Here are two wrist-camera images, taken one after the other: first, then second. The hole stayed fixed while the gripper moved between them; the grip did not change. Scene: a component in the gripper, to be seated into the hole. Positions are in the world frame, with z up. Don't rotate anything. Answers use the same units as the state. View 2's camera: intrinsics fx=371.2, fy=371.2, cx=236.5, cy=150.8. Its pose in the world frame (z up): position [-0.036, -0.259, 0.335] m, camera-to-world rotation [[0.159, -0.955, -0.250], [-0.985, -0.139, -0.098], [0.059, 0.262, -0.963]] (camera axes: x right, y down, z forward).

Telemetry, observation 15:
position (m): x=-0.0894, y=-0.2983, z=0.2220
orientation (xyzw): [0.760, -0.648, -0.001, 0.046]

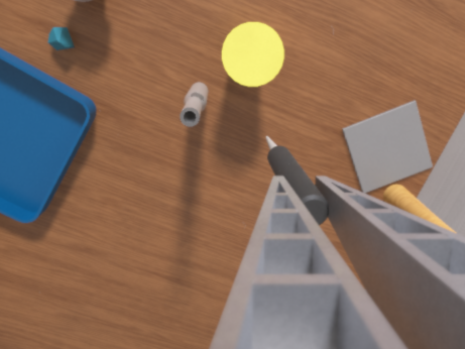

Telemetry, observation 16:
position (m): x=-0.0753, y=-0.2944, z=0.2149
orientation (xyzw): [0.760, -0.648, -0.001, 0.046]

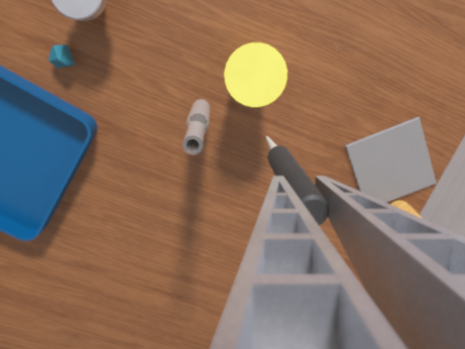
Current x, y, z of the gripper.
x=-0.0753, y=-0.2944, z=0.2149

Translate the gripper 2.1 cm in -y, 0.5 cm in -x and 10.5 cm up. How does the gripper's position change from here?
x=-0.0050, y=-0.0210, z=0.1050

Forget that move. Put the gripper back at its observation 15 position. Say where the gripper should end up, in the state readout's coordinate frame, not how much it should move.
x=-0.0894, y=-0.2983, z=0.2220
